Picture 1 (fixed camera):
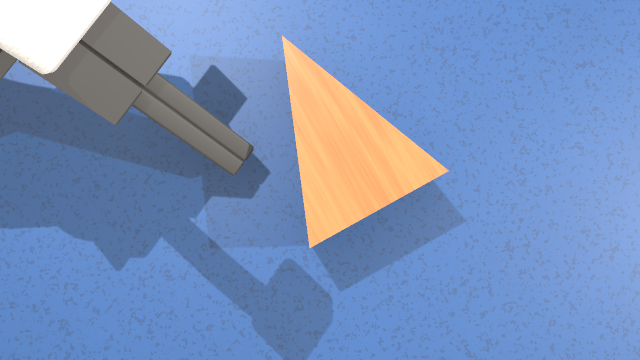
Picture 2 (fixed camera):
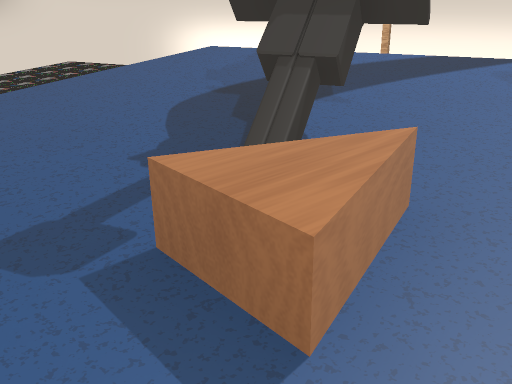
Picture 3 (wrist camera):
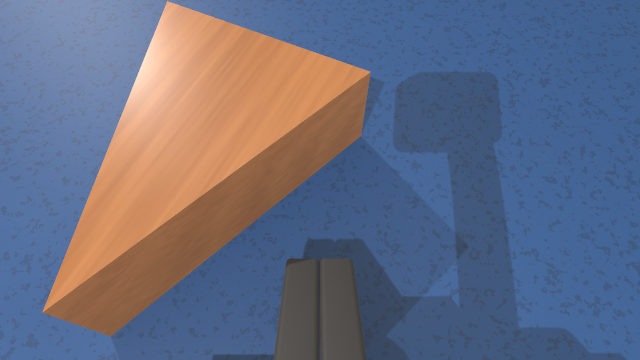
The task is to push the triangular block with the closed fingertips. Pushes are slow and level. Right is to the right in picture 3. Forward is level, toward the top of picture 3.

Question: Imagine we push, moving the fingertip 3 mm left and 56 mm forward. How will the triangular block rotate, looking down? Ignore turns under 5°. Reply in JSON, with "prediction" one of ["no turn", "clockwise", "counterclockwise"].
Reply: {"prediction": "counterclockwise"}

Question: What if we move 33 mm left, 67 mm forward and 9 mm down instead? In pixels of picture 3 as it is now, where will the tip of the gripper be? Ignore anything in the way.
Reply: (235, 115)
